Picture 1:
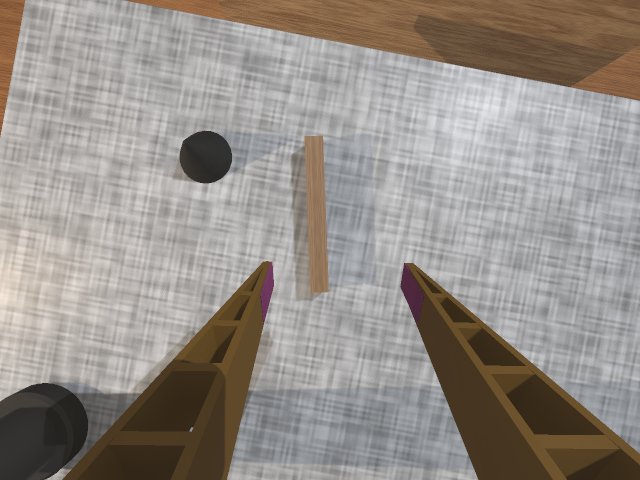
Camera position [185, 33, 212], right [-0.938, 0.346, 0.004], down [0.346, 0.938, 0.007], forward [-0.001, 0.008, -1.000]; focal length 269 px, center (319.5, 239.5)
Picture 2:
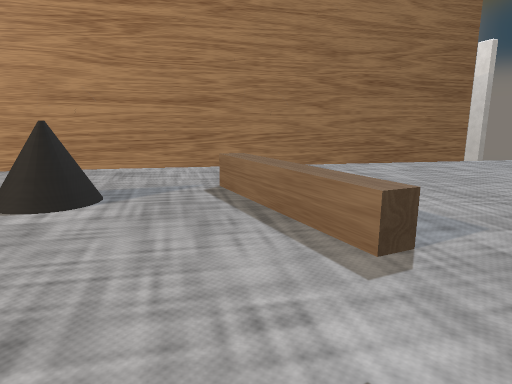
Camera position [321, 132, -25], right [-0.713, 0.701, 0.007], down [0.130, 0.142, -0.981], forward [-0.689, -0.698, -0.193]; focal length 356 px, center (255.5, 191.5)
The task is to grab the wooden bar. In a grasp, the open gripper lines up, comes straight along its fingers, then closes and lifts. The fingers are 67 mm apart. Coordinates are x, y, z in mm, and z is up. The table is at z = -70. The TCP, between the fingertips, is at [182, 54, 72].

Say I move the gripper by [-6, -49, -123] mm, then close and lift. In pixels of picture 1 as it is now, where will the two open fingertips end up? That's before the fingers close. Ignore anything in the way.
[282, 208] and [351, 208]

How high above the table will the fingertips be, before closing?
19 mm

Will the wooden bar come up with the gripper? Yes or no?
Yes

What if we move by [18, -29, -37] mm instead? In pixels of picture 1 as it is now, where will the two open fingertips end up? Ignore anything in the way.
[241, 234] and [343, 235]

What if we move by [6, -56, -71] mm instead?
[257, 196] and [342, 197]

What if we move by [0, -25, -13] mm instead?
[261, 228] and [379, 230]

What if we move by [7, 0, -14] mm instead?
[265, 274] and [382, 276]
